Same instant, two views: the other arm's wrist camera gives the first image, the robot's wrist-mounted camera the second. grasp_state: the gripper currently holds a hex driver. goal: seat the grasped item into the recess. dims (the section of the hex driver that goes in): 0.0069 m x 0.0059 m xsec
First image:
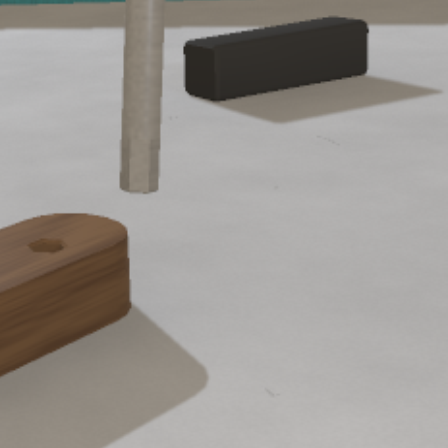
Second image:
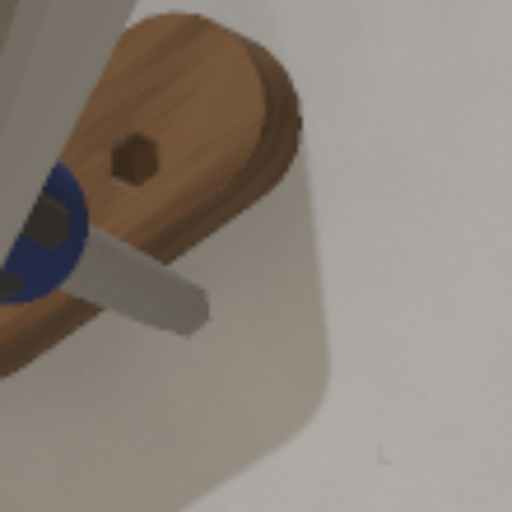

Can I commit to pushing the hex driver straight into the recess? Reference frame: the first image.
No. Swing the hex driver's rear end 4 degrees to the left and 7 degrees nearer to the camera, pivoting on its tip. Twist it 8 degrees clockwise, as seen from its rear end. Move the hex driver 18 mm to the left and 16 mm further from the camera. Then slide it straight in.
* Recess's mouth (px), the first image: (47, 245)
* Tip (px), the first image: (138, 190)
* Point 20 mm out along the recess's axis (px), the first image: (41, 152)
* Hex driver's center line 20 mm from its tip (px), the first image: (142, 82)
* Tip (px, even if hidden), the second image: (185, 310)
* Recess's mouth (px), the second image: (132, 160)
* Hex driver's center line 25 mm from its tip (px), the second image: (127, 281)
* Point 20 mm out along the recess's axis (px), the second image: (70, 145)
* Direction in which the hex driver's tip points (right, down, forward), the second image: [0.36, 0.20, 0.91]
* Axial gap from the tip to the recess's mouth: 16 mm
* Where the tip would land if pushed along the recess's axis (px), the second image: (229, 311)
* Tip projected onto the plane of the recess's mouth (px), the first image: (142, 272)
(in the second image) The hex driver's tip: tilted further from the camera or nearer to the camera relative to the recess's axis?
Further
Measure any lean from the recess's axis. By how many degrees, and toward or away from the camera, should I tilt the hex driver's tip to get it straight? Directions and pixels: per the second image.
5 degrees, toward the camera.
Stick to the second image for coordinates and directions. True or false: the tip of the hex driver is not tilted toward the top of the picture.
True
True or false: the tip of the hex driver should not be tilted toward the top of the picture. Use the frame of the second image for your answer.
False
